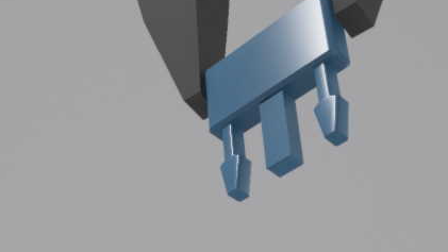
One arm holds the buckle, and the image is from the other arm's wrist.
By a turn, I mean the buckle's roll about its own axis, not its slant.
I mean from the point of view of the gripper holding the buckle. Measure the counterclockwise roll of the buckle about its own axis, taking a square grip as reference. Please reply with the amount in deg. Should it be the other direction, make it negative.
-6

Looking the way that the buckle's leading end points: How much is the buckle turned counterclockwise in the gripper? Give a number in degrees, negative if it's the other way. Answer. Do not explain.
-6
